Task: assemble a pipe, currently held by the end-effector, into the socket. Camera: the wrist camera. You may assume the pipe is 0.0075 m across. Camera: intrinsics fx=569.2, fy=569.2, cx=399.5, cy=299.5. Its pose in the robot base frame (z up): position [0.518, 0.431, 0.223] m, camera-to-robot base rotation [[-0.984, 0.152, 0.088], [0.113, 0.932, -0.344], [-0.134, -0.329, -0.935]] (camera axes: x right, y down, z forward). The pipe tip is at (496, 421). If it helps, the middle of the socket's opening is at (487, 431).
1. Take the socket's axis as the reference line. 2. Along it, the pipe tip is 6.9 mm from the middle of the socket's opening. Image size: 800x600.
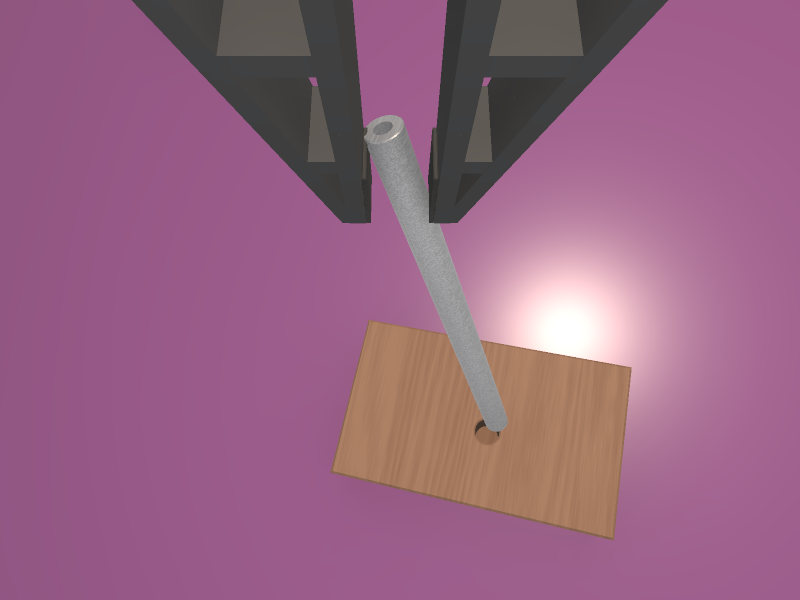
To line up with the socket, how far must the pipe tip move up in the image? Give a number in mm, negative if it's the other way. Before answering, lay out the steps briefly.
Tip at (496, 421), socket at (487, 431)
Gap along the axis ≈ 6.9 mm
Pushed straight in, it lands at (495, 423)
Its miss has a component of 7.6 px up in the image
Scale that way ≈ 2.96 px/mm
Offset = 7.6 / 2.96 = 2.6 mm
=> -2.6
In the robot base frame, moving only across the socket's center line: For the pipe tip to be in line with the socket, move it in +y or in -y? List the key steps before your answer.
Move right ≈ -3.1 mm, along [-0.99, 0.11, 0.00]
Move down in the image ≈ 2.6 mm, along [0.11, 0.99, 0.00]
y: -3.1 × 0.11 + 2.6 × 0.99 = 2.2 mm
=> +y
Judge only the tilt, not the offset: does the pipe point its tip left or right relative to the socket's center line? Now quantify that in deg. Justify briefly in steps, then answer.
Tip at (496, 421)
50 mm back along its center line: (465, 342)
If it were straight, that would be at (501, 395)
The difference has a component of 32.5 px left
At about 3.91 px/mm, that's 32.5 / 3.91 = 8.3 mm
Its tail end leans asin(8.3 / 50) = 10° that way, so its tip points right
=> right, 10°
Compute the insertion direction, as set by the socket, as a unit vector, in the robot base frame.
[0.00, 0.00, -1.00]
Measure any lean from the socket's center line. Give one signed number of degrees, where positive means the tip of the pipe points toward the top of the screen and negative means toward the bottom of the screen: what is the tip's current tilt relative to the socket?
-17
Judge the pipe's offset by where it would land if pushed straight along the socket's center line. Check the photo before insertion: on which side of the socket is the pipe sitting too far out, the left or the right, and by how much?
The right, 3.1 mm
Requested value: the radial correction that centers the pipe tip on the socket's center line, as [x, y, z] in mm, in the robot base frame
[3.4, 2.2, 0.0]
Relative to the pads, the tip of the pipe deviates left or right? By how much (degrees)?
right, 17°
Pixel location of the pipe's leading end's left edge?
(485, 422)
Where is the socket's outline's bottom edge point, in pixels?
(487, 443)
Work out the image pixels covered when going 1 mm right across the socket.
2.9
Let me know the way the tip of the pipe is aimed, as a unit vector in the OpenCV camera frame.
[0.29, 0.58, 0.76]
